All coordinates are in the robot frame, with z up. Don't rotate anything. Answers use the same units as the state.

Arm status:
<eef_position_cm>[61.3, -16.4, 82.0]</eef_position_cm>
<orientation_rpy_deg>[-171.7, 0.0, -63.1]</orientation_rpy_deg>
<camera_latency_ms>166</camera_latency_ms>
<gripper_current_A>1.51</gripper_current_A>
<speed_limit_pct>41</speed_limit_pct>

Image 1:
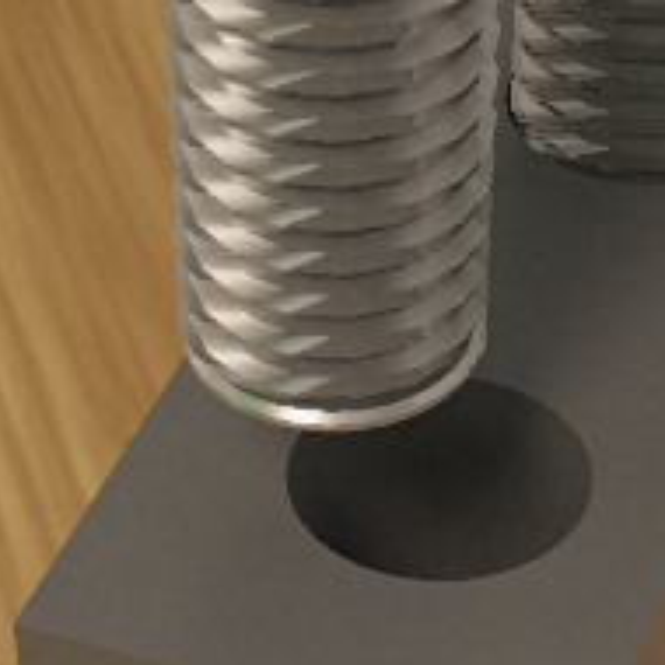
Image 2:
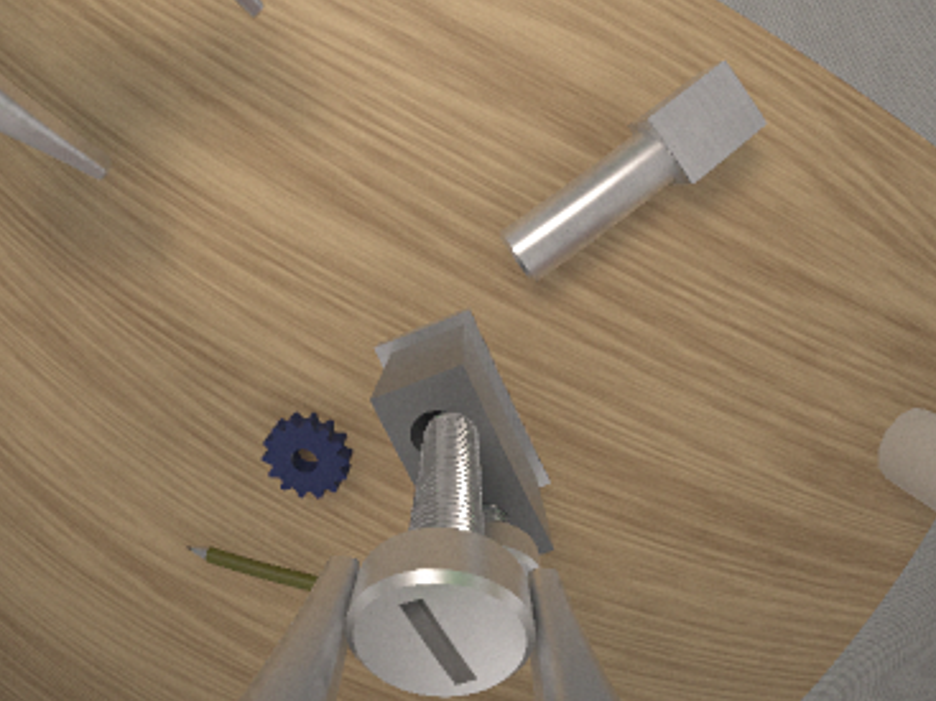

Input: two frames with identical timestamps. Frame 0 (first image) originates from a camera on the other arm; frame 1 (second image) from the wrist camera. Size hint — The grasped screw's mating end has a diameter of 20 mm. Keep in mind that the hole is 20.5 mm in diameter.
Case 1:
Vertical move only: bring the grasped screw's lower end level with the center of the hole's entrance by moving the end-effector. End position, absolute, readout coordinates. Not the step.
[61.3, -16.4, 80.9]
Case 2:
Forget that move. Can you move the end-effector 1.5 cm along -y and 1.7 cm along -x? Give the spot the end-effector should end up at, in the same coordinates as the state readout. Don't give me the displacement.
[59.6, -17.9, 82.0]
